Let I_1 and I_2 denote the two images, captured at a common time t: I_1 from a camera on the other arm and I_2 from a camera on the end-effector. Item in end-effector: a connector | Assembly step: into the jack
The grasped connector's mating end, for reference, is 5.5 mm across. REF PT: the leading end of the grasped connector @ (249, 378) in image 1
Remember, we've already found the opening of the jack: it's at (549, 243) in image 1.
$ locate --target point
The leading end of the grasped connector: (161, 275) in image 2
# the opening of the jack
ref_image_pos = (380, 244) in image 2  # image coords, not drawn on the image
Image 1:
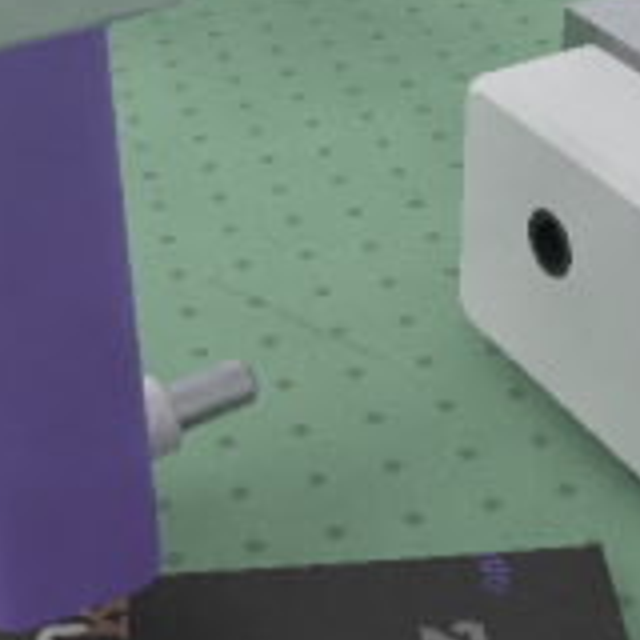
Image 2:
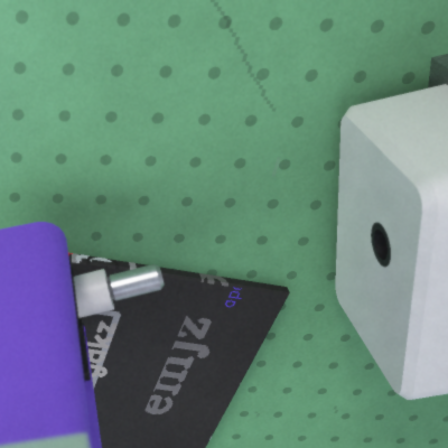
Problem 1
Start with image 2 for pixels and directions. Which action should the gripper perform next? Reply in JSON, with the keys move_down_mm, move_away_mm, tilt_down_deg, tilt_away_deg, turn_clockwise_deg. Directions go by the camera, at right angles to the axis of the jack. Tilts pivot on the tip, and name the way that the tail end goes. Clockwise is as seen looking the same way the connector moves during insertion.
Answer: {"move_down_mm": 2.6, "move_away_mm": -3.2, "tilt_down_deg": -3, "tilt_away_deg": -2, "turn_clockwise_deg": 0}
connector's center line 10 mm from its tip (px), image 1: (170, 410)
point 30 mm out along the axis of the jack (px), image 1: (332, 319)
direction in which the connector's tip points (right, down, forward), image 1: [0.86, -0.35, 0.38]
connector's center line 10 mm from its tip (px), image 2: (113, 287)
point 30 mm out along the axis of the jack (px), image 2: (219, 277)
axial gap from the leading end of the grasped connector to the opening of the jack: 40.6 mm
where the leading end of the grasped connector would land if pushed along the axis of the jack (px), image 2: (371, 232)
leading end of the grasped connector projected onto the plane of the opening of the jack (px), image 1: (547, 271)
